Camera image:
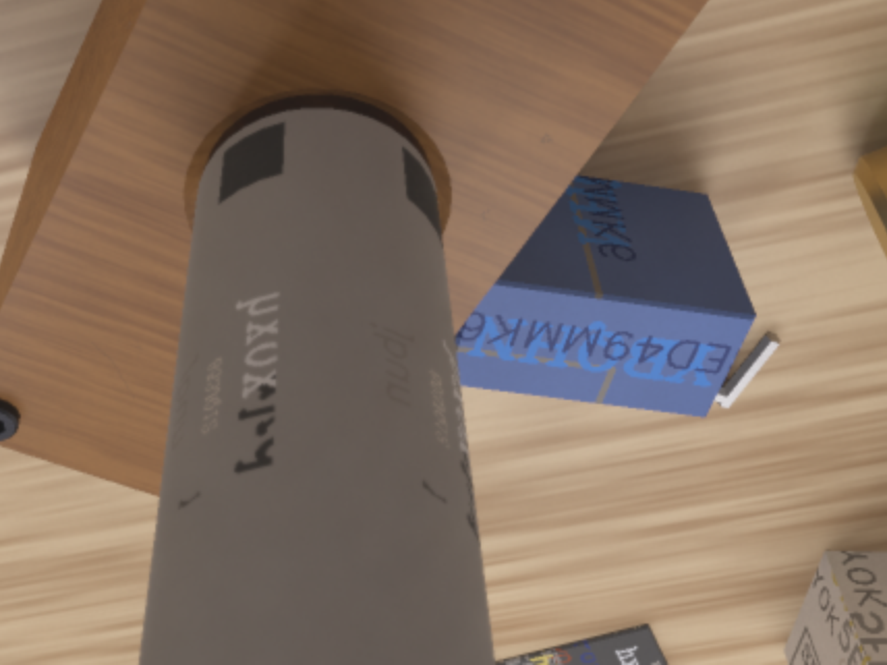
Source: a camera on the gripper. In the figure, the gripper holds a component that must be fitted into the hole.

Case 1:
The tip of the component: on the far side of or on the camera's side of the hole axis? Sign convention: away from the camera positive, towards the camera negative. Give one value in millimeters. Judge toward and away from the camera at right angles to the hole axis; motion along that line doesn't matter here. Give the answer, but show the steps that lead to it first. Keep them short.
Tip at (317, 209), hole at (317, 201)
Gap along the axis ≈ 6.1 mm
Pushed straight in, it lands at (317, 177)
Its miss has a component of 24.5 px towards the camera
Scale that way ≈ 6.86 px/mm
Offset = 24.5 / 6.86 = 3.6 mm
So: -3.6
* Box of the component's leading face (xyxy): [196, 108, 436, 299]
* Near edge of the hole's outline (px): (317, 103)
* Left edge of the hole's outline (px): (200, 201)
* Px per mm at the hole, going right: 8.5
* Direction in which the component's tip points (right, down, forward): [0.00, -0.58, 0.81]
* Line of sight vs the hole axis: 37 degrees
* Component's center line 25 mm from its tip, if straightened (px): (317, 366)
